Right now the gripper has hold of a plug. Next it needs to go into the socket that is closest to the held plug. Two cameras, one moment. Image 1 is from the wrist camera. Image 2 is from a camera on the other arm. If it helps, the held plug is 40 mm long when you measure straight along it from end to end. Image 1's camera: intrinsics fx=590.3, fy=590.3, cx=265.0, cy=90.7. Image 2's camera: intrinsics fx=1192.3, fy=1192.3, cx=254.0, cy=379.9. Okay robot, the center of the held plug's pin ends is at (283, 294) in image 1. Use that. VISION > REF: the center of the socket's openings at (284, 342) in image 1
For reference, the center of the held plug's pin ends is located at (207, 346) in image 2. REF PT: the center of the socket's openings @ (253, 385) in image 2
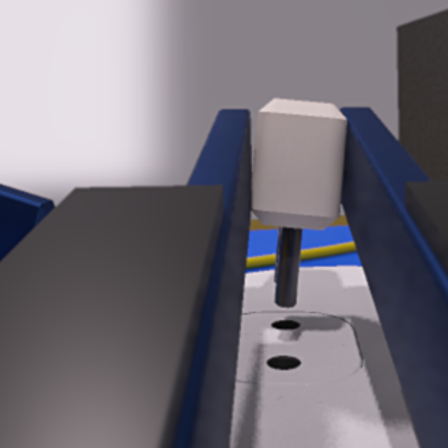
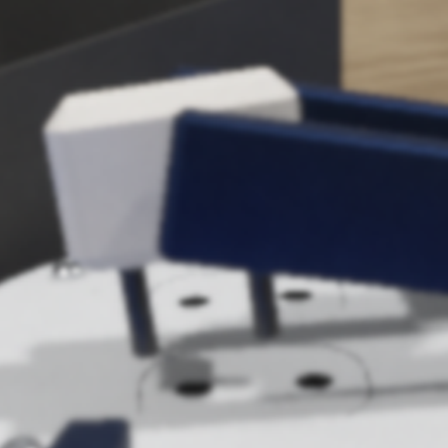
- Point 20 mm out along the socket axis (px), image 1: (283, 240)
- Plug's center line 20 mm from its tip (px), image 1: (292, 198)
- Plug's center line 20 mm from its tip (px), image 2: (188, 220)
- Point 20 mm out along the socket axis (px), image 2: (247, 266)
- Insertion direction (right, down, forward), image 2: [0.05, 0.90, 0.44]
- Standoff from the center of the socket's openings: 7.3 mm
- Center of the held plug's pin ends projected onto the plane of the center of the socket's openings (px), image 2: (210, 388)
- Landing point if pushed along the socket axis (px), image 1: (284, 329)
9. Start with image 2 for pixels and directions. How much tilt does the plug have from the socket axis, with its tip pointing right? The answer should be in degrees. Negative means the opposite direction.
4
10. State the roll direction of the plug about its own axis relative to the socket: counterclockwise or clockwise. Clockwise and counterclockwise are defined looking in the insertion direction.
Counterclockwise
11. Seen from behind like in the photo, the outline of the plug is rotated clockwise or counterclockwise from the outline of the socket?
counterclockwise
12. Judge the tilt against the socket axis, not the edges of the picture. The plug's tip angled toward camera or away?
toward
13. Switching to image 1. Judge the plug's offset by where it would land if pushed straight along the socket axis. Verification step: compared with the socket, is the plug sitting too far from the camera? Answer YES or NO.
YES
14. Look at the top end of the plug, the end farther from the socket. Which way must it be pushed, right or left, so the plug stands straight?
Left
